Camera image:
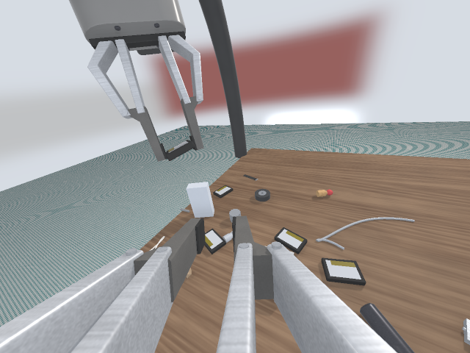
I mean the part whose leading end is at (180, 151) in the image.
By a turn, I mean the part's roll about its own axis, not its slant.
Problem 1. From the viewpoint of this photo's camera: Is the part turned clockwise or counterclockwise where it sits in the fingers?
counterclockwise
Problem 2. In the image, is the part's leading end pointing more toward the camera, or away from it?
toward
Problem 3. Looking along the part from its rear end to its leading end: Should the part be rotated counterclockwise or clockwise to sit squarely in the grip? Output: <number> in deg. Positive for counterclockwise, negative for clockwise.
13
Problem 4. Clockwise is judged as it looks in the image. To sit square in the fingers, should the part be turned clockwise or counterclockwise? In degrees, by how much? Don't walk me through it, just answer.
clockwise, 13°
